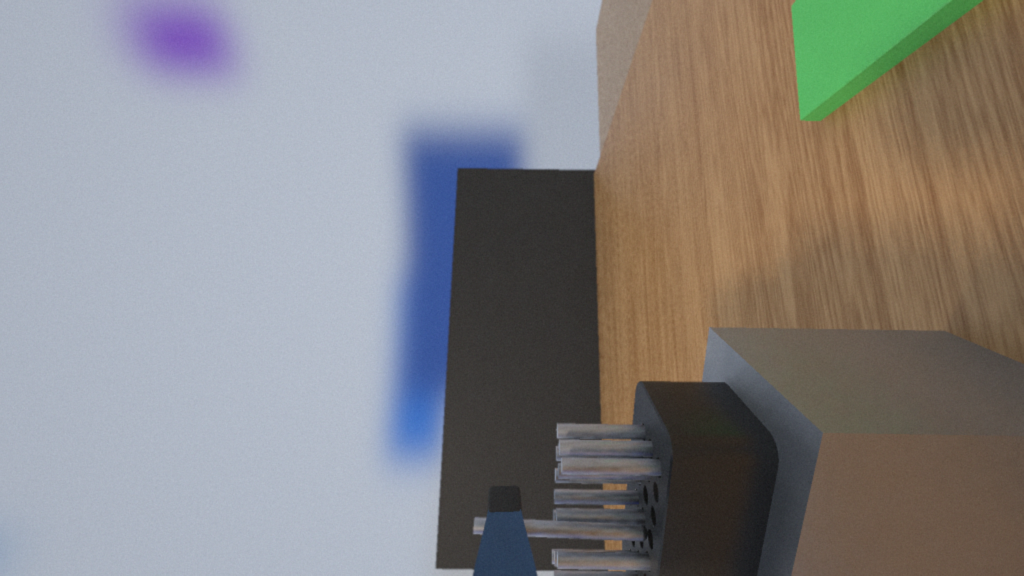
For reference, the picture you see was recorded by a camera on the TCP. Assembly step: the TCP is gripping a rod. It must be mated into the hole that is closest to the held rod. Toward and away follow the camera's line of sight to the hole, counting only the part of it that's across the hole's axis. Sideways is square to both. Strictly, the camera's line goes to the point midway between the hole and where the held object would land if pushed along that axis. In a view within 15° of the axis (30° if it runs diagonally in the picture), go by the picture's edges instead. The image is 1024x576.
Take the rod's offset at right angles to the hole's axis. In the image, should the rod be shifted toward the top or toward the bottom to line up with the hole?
Toward the bottom
